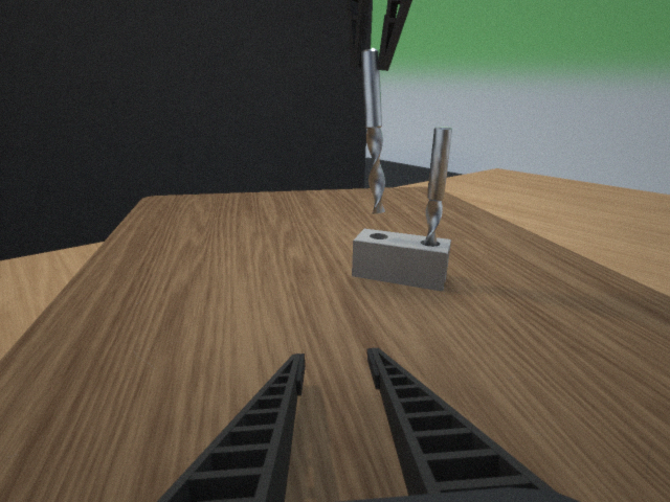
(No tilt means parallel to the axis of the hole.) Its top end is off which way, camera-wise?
Away from the camera.
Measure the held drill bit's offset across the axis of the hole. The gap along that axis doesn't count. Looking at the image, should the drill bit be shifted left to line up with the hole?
No
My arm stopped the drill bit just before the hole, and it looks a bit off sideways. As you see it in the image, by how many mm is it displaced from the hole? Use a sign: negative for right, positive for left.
+1.1 mm
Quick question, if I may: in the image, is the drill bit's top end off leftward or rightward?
It is off 6° leftward.
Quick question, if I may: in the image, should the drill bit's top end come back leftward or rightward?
It should come back 6° rightward.
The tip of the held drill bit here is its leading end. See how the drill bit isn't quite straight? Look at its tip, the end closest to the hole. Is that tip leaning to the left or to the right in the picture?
Right
